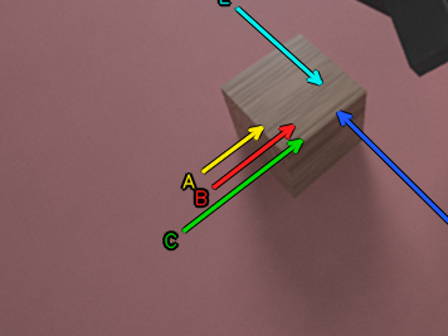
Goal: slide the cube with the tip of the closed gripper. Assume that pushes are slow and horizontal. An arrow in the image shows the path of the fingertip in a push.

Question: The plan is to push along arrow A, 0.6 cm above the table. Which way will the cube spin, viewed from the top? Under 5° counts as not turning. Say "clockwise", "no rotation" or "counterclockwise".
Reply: clockwise
